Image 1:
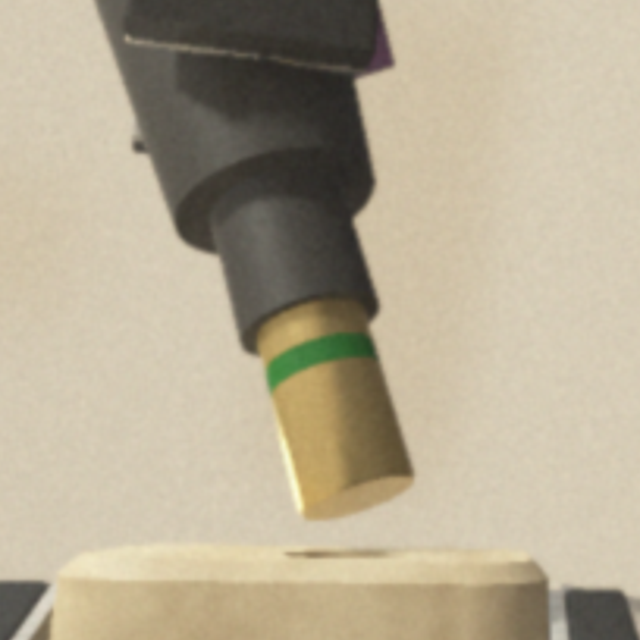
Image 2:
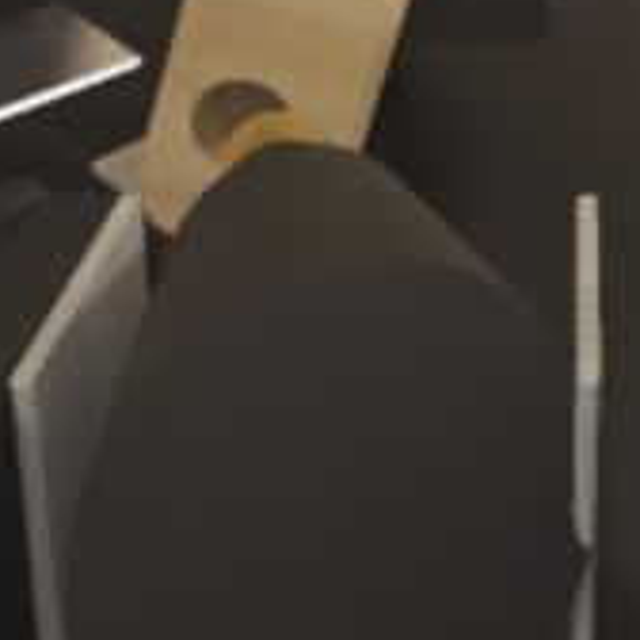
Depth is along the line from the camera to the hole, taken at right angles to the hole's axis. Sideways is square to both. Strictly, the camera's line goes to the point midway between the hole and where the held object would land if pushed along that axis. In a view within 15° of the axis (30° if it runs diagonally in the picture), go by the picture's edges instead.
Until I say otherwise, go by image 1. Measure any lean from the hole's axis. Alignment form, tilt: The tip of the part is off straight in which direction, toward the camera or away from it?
The tip is off straight by 15° toward the camera.
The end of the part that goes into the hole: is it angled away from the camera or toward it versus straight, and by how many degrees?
Toward the camera, 15°
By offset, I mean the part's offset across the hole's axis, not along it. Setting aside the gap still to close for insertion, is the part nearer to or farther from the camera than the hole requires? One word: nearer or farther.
farther
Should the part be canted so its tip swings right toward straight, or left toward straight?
Left
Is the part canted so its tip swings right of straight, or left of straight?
Right
